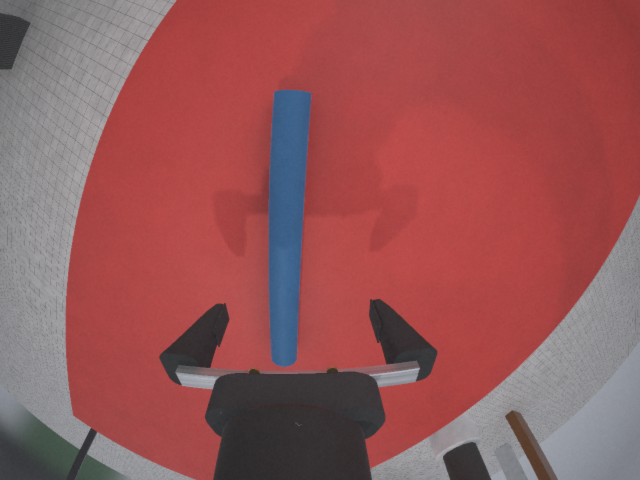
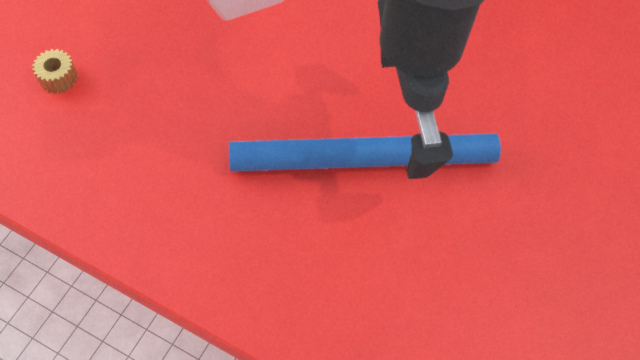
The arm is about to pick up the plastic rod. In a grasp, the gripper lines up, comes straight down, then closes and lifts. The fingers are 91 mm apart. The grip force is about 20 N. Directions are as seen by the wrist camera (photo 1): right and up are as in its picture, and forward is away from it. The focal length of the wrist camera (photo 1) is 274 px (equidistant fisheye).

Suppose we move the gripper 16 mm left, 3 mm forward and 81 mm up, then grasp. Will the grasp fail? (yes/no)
no

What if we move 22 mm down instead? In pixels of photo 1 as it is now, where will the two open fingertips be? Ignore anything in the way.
[230, 343] and [368, 339]

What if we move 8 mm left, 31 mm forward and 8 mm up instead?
[230, 290] and [351, 287]

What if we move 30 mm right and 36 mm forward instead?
[281, 300] and [399, 295]

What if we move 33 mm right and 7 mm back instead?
[275, 316] and [421, 307]

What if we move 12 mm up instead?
[227, 292] and [369, 288]

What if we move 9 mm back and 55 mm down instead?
[230, 391] and [367, 389]
